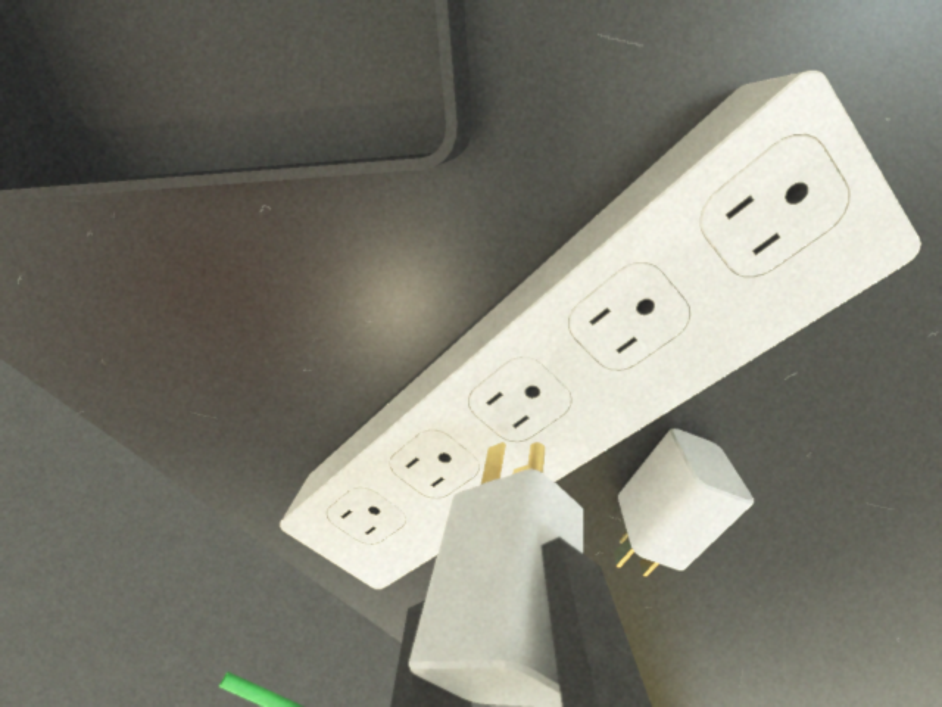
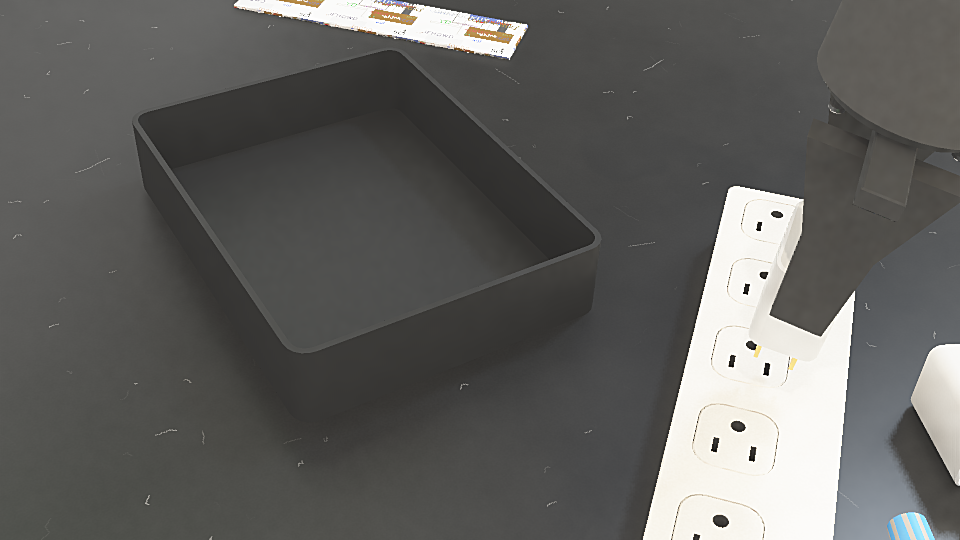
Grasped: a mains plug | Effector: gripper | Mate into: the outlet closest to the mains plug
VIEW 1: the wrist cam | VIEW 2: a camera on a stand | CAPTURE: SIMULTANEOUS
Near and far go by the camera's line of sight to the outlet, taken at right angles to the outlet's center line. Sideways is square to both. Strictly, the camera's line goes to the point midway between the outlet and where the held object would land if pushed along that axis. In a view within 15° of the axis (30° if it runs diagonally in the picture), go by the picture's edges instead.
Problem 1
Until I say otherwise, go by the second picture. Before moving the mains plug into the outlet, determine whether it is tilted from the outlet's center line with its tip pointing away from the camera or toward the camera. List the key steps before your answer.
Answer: If it were straight, the mains plug would be seen about 49° from end-on
It's seen about 36° from end-on
Its rear end leans 49 - 36 = 13° toward the camera, so its tip points away from the camera
Answer: away

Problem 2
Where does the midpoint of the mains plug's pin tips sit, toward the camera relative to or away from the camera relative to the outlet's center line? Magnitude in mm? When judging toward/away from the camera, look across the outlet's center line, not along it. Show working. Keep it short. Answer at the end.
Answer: The second picture: tip at (778, 346), outlet at (751, 355)
The first picture: tip at (522, 451), outlet at (519, 402)
Let g be the gap along the axis, d the offset away from the second picture's camera, and s the offset to the right in the second picture
s ≈ 8.3 mm
In the second picture it looks 5.9 mm out along the axis: 0.74 g + 0.67 d - 0.01 s = 5.9
In the first picture it looks 15.4 mm out along the axis: 0.57 g - 0.52 d + 0.64 s = 15.4
Solving: g = 12.9 mm, d = -5.3 mm
Answer: toward, 5.3 mm

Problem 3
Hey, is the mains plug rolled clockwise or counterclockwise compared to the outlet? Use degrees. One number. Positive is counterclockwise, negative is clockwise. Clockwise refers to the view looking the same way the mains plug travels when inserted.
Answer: -5
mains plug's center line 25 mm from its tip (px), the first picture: (512, 526)
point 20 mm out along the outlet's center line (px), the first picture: (519, 441)
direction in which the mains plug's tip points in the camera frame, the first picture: [0.20, -0.63, 0.75]
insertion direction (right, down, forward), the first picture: [0.09, -0.47, 0.88]
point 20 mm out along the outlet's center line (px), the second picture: (761, 315)
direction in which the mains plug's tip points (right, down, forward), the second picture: [-0.04, 0.60, 0.80]
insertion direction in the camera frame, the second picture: [-0.04, 0.77, 0.64]
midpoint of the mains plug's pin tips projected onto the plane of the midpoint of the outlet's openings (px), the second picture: (770, 371)
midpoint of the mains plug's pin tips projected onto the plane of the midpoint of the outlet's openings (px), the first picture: (522, 425)
